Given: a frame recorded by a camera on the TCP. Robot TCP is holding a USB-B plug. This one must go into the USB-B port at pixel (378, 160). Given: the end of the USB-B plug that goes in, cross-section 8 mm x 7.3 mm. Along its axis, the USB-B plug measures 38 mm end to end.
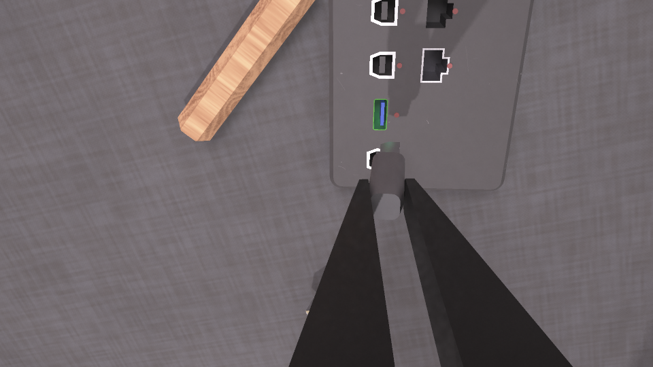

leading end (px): [390, 150]
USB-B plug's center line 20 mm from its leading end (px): [387, 177]
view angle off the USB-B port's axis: 24°
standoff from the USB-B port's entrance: 15.9 mm
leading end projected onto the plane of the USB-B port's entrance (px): [388, 135]
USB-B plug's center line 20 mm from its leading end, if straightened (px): [392, 172]
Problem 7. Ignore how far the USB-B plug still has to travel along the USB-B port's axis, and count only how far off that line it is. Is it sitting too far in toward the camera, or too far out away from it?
Too far in toward the camera
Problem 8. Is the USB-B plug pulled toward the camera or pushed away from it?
pulled
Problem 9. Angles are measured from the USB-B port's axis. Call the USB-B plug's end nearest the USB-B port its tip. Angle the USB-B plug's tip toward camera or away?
away
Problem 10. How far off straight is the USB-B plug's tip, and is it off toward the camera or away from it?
5°, toward the camera
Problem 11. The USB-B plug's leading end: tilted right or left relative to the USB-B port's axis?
right
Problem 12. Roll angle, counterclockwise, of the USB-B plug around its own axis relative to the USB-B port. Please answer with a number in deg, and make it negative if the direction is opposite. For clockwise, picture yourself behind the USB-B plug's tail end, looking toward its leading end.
1
